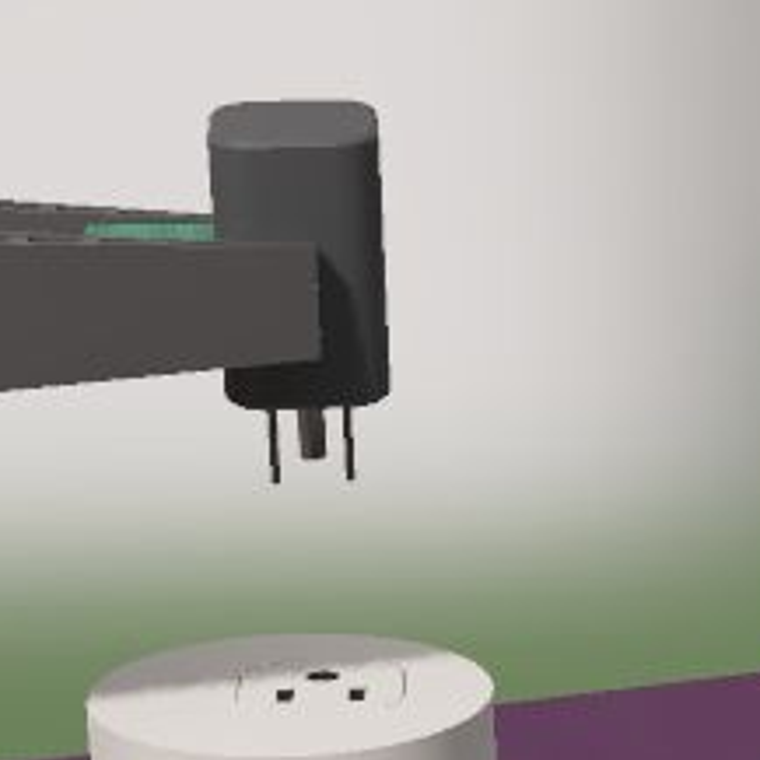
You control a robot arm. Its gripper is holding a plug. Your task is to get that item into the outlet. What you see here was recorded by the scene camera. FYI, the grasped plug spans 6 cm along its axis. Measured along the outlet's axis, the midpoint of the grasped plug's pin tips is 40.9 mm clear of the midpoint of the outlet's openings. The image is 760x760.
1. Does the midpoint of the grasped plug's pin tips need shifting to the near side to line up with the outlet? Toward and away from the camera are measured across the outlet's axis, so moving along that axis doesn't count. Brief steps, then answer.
Tip at (313, 468), outlet at (321, 686)
Gap along the axis ≈ 40.9 mm
Pushed straight in, it lands at (324, 693)
Its miss has a component of 7.3 px to the near side
Scale that way ≈ 1.69 px/mm
Offset = 7.3 / 1.69 = 4.3 mm
Answer: no
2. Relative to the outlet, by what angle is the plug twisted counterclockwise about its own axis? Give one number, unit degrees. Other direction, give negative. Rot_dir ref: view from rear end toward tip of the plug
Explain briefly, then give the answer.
Across its tip, its midline runs from (272, 469) to (354, 466)
Matched to the outlet, that would run from (272, 469) to (354, 467)
So it's rolled about 2° counterclockwise
Answer: +2
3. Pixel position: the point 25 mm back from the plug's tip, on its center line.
(305, 327)
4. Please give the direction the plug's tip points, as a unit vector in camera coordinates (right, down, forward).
[0.00, 0.89, 0.46]
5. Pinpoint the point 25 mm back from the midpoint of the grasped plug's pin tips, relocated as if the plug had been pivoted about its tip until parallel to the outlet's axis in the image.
(306, 323)
